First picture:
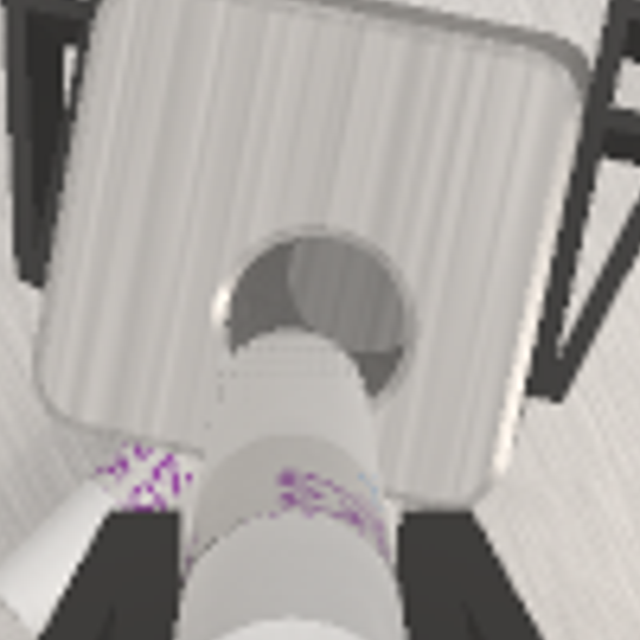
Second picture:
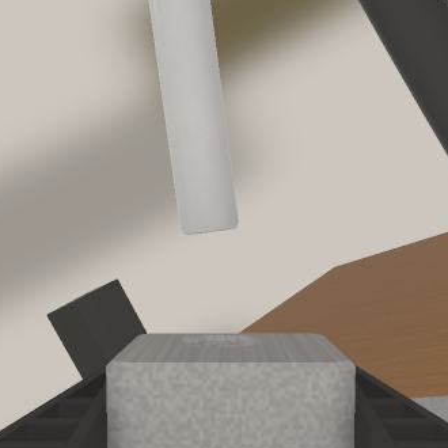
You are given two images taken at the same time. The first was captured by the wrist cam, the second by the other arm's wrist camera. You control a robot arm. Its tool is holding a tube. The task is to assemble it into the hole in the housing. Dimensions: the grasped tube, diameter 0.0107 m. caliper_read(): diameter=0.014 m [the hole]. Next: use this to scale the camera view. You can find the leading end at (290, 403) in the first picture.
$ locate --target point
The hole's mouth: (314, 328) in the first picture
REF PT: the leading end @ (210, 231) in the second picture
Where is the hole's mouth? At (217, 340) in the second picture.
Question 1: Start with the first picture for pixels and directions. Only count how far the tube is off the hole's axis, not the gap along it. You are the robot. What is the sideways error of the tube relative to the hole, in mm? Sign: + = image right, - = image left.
+0.8 mm
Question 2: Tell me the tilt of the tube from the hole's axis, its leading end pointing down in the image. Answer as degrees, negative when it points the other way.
-1
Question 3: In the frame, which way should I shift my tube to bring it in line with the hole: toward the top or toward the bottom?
top
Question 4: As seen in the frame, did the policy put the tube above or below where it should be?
Below
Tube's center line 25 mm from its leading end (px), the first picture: (290, 471)
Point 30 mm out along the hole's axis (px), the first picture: (258, 385)
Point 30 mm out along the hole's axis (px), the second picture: (217, 172)
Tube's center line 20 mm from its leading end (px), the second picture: (195, 119)
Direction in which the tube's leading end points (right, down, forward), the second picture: [0.13, 0.99, 0.11]
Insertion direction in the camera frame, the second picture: [0.00, 1.00, 0.09]
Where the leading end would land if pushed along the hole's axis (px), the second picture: (210, 338)
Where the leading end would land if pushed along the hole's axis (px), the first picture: (324, 364)
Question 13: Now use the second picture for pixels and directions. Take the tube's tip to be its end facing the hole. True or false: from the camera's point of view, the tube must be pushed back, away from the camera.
False
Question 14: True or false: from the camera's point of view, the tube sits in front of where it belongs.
False
